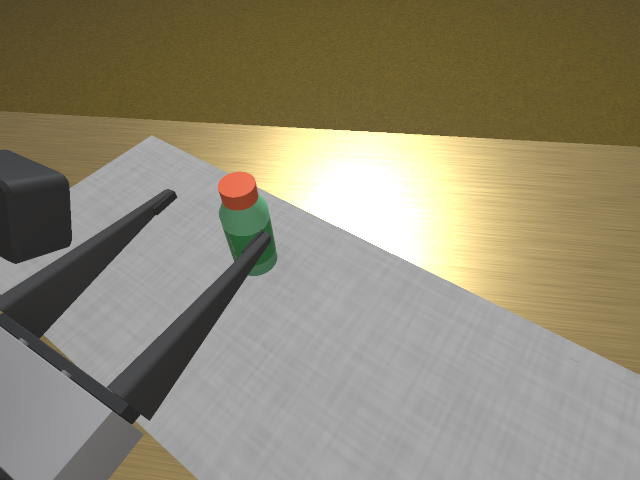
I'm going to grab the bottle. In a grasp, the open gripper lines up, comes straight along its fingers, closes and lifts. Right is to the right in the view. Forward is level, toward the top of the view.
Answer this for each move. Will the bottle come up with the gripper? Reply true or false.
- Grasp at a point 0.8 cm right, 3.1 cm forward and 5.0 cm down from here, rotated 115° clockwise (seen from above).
true
